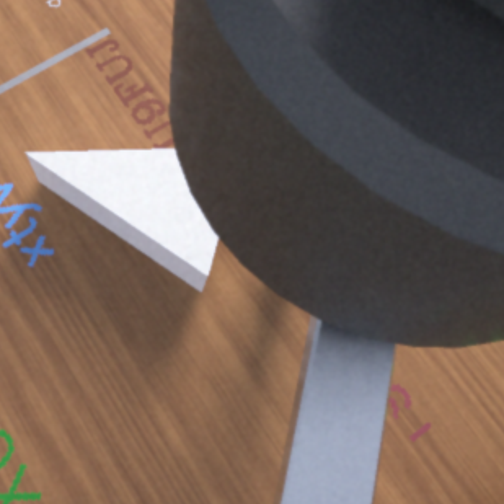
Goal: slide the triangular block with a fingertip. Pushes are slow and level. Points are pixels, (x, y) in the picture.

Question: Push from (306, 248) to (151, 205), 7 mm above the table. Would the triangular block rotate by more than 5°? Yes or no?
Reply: No

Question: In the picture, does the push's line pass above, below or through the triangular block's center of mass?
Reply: Through it

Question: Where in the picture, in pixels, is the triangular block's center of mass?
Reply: (157, 203)

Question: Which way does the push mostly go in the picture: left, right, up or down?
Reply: left
